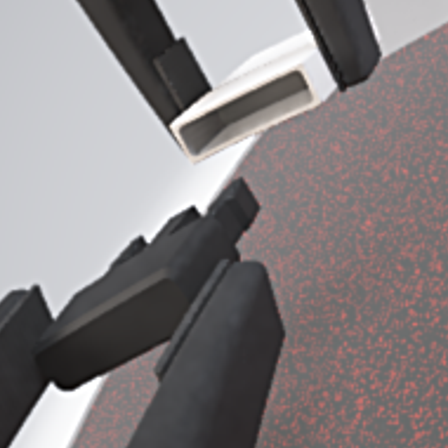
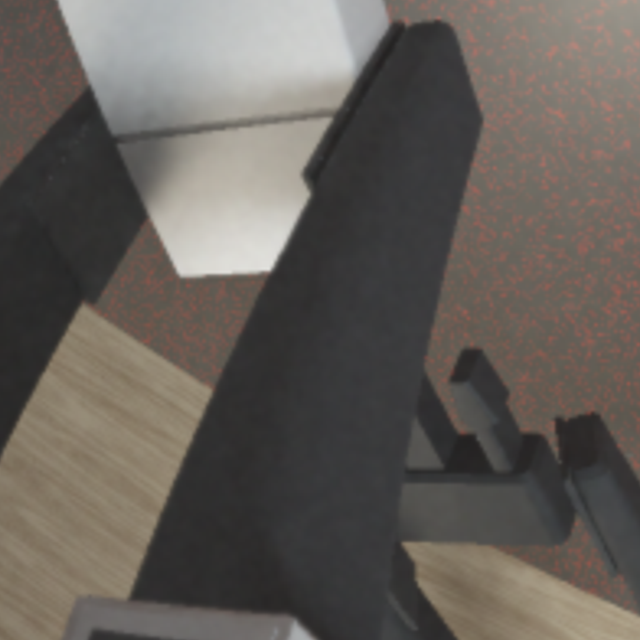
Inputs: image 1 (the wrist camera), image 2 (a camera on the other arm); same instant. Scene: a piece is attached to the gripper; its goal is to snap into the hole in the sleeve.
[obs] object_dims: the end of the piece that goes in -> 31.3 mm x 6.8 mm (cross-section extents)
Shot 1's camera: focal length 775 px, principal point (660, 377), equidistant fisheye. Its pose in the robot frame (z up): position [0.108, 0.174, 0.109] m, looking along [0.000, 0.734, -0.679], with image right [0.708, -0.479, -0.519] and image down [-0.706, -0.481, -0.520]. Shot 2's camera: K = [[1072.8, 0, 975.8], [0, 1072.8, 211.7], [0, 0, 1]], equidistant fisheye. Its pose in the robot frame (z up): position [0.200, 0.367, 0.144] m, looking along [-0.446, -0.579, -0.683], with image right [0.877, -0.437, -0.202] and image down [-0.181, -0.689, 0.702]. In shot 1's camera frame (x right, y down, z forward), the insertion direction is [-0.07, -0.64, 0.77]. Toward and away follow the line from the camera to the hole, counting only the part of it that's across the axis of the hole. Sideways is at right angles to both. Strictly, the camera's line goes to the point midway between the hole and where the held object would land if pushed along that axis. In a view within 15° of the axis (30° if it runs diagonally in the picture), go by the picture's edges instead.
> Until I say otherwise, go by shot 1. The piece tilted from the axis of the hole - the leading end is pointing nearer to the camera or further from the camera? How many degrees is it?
Further, 2 deg

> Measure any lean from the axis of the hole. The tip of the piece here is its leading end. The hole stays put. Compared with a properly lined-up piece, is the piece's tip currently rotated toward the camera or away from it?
The tip is rotated 2° away from the camera.

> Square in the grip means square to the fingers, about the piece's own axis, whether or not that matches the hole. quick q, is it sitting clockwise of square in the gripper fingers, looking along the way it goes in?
no

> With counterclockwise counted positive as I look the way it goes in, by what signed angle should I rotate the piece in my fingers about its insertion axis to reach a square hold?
-19°

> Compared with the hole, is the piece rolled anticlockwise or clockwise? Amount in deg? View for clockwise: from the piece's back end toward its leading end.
Anticlockwise, 3 deg

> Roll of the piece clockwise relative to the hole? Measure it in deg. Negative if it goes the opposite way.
-3

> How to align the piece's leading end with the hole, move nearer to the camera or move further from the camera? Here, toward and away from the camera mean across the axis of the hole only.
Nearer

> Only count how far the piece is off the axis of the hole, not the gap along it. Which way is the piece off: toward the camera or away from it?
Away from the camera, 6 mm.
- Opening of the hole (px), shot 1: (242, 114)
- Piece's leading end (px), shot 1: (193, 224)
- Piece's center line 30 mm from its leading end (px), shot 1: (121, 322)
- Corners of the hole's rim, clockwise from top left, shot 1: (176, 128), (299, 67), (316, 101), (192, 159)
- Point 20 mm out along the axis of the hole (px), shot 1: (201, 155)
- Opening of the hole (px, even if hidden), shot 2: (308, 243)
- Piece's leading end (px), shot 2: (387, 366)
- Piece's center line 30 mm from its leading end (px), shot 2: (465, 505)
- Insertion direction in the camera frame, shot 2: [-0.01, -0.80, -0.60]
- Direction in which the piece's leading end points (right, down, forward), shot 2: [-0.05, -0.80, -0.60]
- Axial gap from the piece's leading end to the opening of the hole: 28 mm
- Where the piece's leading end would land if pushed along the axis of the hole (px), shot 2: (313, 199)
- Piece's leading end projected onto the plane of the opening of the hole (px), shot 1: (249, 158)
